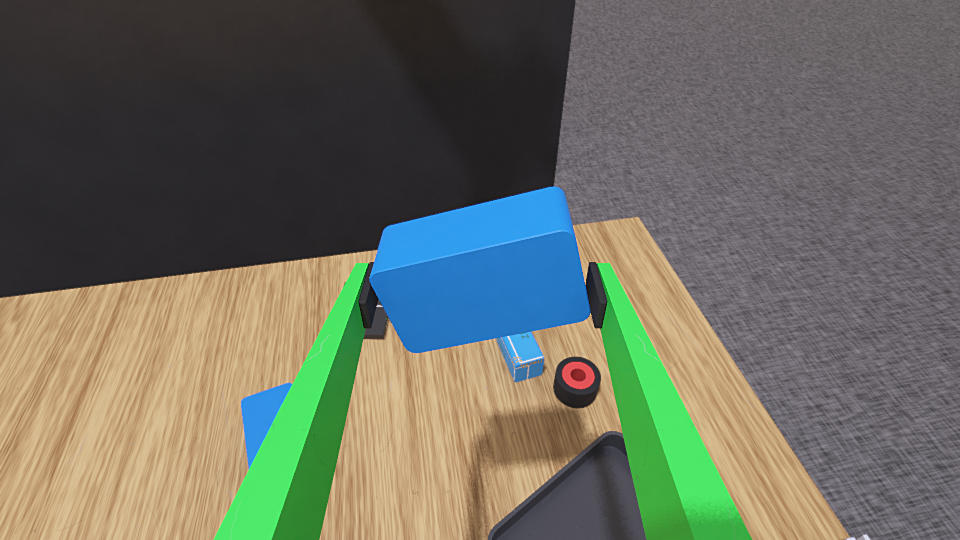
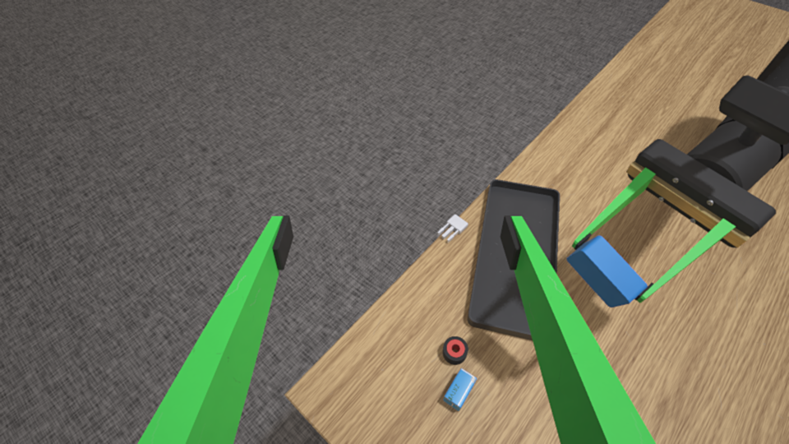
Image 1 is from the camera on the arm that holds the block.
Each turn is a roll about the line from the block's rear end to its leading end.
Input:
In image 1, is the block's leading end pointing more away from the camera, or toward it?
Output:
away

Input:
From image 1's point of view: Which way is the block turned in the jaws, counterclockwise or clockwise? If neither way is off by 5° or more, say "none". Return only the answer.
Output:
counterclockwise

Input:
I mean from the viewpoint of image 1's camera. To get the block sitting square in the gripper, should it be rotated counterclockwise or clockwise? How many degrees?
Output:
clockwise, 16°

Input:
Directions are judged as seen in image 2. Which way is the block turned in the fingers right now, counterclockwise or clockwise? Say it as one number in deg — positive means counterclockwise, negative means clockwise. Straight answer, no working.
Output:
-16
